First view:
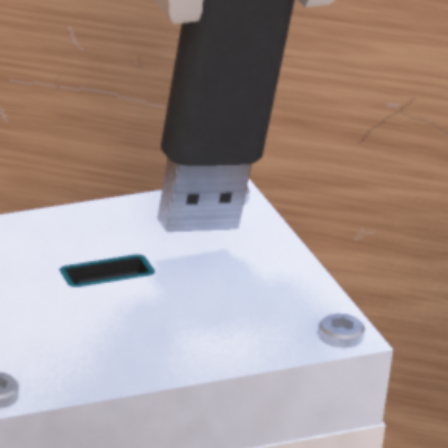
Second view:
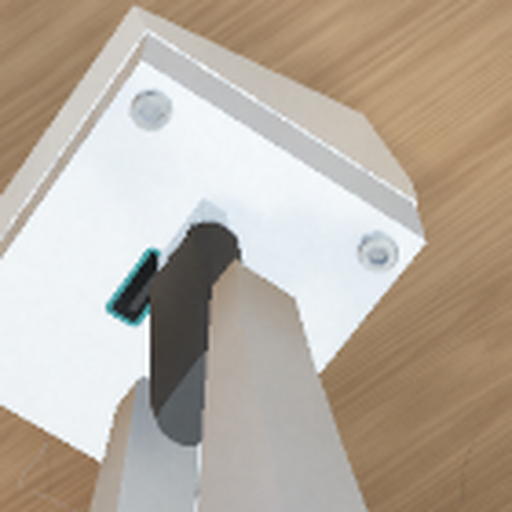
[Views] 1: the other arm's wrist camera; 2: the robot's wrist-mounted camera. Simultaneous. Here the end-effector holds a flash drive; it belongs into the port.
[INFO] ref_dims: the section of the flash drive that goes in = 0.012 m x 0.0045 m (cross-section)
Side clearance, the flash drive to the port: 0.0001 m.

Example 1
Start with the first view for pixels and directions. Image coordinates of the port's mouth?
x=107, y=270
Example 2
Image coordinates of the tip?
x=197, y=224
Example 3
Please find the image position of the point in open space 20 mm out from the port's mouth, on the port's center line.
x=111, y=155
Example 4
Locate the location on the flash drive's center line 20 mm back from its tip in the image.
x=220, y=105
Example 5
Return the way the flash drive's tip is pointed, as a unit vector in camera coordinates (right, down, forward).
[-0.08, 0.83, 0.55]
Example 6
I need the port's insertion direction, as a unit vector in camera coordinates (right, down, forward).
[0.03, 0.82, 0.58]
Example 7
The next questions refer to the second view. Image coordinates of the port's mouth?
x=143, y=287
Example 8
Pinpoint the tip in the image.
x=192, y=235
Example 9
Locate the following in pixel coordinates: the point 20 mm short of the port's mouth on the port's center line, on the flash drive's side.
x=133, y=358
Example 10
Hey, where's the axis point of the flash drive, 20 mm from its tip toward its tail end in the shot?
x=196, y=291
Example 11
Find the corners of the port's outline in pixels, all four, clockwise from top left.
x=151, y=251, x=177, y=266, x=134, y=323, x=109, y=308
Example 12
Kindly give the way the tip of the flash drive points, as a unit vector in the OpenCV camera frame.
[-0.06, -0.21, 0.98]
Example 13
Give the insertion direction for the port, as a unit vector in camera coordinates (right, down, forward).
[0.00, -0.30, 0.95]
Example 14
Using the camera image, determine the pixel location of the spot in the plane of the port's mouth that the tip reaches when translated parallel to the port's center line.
x=193, y=218
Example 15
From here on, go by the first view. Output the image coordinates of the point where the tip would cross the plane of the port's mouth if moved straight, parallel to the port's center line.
x=195, y=255
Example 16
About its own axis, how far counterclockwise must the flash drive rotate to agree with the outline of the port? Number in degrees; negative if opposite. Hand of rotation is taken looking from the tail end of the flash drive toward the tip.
1
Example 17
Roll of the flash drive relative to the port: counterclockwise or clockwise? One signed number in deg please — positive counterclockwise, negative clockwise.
-1
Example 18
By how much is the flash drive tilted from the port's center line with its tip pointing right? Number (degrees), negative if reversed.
-6
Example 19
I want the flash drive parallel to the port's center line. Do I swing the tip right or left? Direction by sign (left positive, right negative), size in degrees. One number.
-6
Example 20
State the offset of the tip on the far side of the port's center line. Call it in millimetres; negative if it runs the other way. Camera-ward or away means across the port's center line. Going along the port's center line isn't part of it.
5.6
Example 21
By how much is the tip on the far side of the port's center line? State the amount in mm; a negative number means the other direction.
5.6
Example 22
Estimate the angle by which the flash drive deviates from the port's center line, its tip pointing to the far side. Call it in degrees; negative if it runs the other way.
-3
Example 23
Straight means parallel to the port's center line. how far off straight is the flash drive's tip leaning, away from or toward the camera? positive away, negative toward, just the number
-3°
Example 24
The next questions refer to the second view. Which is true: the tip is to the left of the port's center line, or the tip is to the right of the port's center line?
right
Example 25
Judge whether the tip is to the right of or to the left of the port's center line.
right
